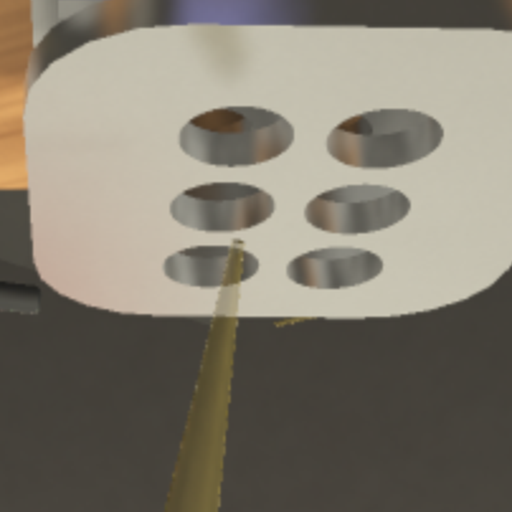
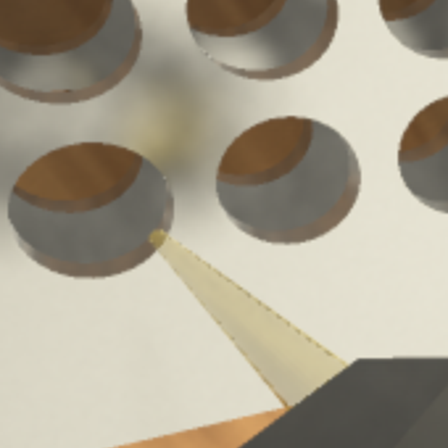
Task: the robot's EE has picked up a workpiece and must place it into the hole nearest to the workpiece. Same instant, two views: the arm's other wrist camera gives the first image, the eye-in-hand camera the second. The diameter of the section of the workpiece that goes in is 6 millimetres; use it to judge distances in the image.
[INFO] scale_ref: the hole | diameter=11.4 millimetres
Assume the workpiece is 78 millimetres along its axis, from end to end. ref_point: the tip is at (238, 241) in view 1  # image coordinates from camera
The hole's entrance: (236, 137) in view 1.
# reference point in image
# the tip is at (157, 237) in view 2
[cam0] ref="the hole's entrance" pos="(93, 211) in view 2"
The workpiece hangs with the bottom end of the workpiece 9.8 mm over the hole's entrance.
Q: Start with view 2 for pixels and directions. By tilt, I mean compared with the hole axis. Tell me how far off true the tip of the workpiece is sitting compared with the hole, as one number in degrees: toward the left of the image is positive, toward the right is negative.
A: 11.5°

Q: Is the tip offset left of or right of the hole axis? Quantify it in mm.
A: Right, 3.3 mm

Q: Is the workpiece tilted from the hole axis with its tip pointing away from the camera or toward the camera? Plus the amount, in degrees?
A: Toward, 12.5°

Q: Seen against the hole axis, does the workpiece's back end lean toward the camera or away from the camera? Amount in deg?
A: Away, 12.5°
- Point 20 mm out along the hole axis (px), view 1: (242, 323)
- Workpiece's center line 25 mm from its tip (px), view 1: (194, 494)
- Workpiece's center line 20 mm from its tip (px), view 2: (283, 355)
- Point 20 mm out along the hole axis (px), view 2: (126, 294)
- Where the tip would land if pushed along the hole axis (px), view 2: (139, 201)
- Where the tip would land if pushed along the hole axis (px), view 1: (235, 154)

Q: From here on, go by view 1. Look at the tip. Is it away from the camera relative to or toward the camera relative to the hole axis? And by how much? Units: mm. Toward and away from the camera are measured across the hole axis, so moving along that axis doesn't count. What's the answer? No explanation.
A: Away, 3.3 mm

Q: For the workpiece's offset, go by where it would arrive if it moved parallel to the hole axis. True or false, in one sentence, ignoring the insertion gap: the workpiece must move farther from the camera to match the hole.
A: False, it must not move farther from the camera.

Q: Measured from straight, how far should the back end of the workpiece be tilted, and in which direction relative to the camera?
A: 12.5°, toward the camera
